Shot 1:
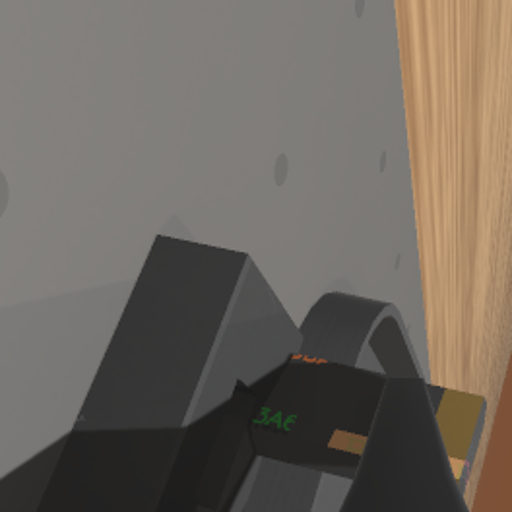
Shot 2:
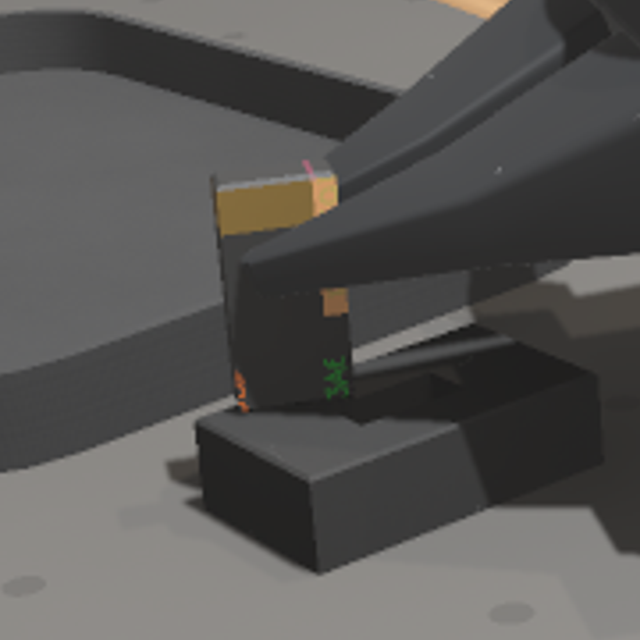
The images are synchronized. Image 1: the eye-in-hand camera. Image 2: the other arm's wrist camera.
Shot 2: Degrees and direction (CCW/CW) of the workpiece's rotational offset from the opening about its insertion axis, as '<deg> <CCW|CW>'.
25 CW
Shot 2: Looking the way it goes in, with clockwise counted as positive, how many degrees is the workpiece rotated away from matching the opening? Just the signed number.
+25
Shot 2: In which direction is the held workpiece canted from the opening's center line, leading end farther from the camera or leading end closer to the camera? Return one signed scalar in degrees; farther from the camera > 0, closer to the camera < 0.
1
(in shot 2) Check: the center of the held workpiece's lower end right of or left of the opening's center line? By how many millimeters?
left, 12.6 mm
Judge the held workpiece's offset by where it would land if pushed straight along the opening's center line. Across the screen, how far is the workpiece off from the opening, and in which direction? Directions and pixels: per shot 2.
12.6 mm to the left
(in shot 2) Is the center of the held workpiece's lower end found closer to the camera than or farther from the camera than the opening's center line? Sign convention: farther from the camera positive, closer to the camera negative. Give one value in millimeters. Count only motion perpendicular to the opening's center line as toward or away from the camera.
3.3
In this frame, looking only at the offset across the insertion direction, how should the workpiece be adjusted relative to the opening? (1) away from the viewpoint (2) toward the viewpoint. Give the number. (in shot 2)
2
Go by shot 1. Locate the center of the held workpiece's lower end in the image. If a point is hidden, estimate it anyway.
(272, 402)
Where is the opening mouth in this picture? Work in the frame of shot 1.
(226, 445)
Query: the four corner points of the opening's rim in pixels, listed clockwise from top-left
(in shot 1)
(238, 377), (257, 395), (215, 511), (191, 502)
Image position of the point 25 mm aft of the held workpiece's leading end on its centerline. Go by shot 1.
(439, 442)
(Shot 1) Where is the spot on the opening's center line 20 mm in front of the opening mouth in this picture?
(376, 484)
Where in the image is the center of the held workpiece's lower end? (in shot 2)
(294, 397)
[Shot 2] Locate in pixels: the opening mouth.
(396, 398)
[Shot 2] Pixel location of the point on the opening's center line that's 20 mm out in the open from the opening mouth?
(382, 248)
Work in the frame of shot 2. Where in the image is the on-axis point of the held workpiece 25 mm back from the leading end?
(276, 210)
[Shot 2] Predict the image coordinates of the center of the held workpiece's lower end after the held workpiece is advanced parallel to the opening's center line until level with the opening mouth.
(294, 398)
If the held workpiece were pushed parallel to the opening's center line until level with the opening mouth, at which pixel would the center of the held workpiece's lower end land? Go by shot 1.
(271, 401)
